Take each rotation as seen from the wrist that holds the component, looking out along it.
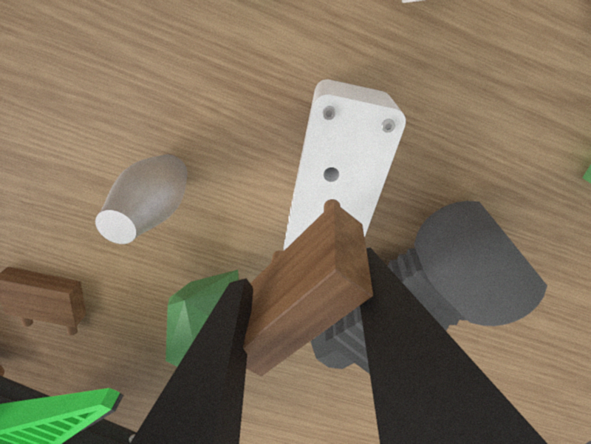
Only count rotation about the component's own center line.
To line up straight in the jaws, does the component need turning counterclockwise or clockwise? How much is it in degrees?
clockwise, 30°
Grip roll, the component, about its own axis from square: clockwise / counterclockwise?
counterclockwise
